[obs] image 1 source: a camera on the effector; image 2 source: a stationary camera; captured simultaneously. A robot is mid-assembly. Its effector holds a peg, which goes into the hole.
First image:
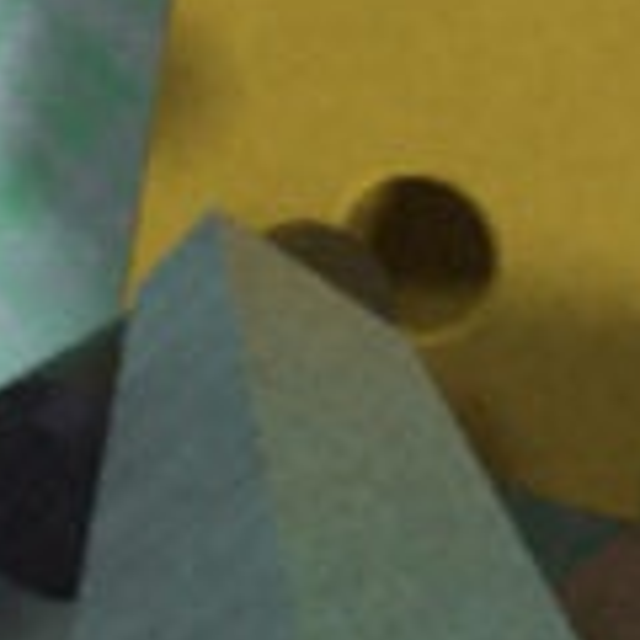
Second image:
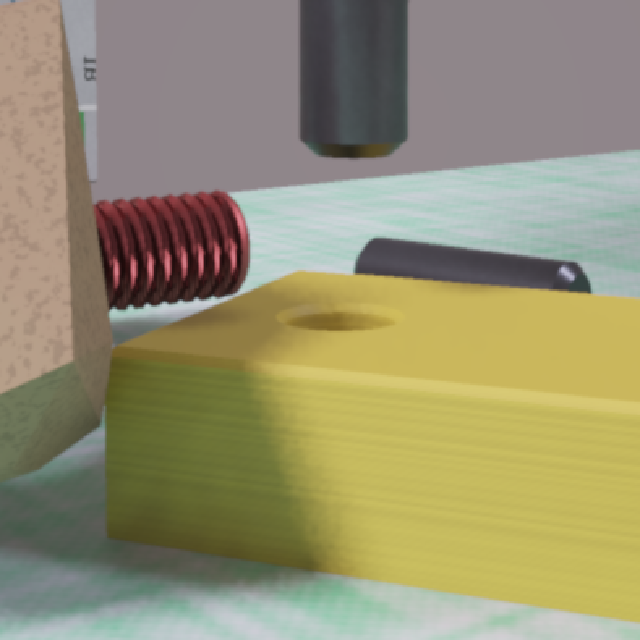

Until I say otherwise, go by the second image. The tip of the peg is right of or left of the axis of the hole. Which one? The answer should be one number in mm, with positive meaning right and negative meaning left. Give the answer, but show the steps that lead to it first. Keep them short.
Leading end at [353, 154], hole at [340, 316]
Gap along the axis ≈ 20.5 mm
Pushed straight in, it lands at [353, 314]
Its miss has a component of 12.5 px right
Scale that way ≈ 7.95 px/mm
Offset = 12.5 / 7.95 = 1.6 mm
Answer: 1.6
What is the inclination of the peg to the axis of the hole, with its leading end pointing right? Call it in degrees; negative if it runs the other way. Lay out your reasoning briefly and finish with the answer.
Leading end at [353, 154]
10 mm back along its center line: [353, 74]
If it were straight, that would be at [353, 74]
The difference has a component of 0.0 px right
At about 8.06 px/mm, that's 0.0 / 8.06 = 0.0 mm
Its tail end leans asin(0.0 / 10) = 0° that way
Answer: 0
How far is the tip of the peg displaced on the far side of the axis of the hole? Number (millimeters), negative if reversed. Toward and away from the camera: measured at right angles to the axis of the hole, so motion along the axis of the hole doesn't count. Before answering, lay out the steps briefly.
The second image: leading end at [353, 154], hole at [340, 316]
The first image: leading end at [318, 300], hole at [411, 257]
Let g be the gap along the axis, d the offset away from the second image's camera, and s the offset to the right in the second image
s ≈ 1.6 mm
In the second image it looks 20.2 mm out along the axis: 0.98 g + 0.22 d = 20.2
In the first image it looks 7.7 mm out along the axis: 0.37 g + 0.82 d - 0.44 s = 7.7
Solving: g = 20.4 mm, d = 1.1 mm
Answer: 1.1
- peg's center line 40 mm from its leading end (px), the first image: [88, 466]
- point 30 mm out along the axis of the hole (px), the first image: [290, 351]
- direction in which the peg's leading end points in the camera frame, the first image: [0.43, -0.14, 0.89]
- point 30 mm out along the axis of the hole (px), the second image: [340, 78]
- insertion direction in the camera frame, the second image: [0.00, 0.99, 0.11]
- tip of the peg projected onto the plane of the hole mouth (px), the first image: [398, 241]
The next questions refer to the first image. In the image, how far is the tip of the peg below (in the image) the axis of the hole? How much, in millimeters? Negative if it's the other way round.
-1.3
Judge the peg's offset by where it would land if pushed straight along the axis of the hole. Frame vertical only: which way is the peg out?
Toward the top
